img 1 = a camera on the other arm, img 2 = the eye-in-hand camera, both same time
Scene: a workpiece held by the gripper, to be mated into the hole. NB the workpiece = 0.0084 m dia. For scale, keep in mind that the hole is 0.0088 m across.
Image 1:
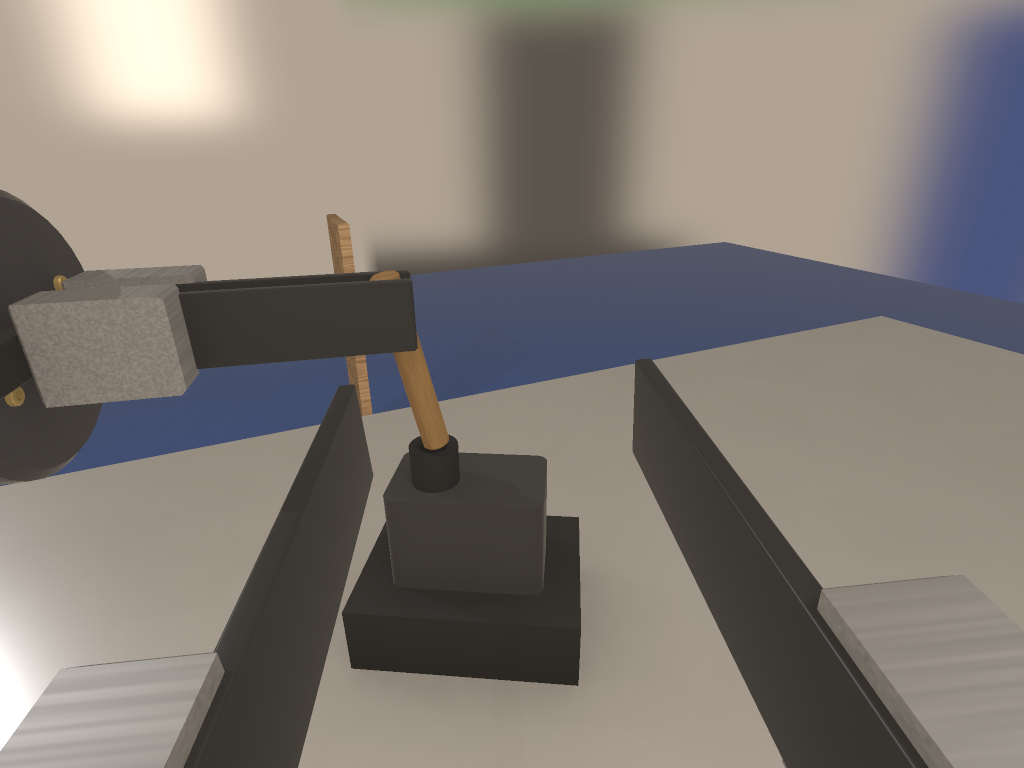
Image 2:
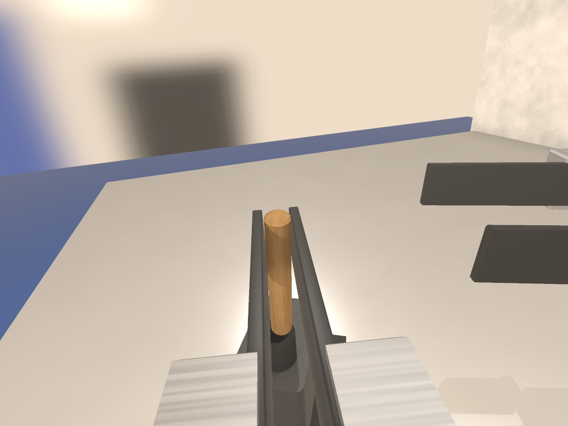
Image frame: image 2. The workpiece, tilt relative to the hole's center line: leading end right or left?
Left
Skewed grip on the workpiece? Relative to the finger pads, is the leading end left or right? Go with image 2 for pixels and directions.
Left
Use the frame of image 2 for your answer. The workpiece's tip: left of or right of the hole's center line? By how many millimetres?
Right, 2.6 mm
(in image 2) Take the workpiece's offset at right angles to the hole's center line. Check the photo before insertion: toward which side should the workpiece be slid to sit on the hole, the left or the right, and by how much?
The left, 2.6 mm
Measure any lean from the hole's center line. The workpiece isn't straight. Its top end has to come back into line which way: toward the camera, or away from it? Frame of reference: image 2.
away
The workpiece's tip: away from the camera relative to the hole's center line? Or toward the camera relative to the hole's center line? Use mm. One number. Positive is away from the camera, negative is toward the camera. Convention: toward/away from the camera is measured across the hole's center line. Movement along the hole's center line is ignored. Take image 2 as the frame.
1.0
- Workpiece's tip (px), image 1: (437, 443)
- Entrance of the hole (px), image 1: (433, 444)
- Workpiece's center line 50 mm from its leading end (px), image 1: (391, 298)
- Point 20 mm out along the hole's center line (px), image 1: (429, 388)
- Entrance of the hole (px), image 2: (275, 332)
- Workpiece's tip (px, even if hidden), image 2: (281, 327)
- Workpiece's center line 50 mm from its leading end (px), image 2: (278, 234)
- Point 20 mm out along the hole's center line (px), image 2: (271, 294)
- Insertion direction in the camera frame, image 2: [0.06, 0.90, 0.43]
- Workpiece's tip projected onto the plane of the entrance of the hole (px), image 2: (281, 330)
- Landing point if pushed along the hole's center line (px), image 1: (437, 448)
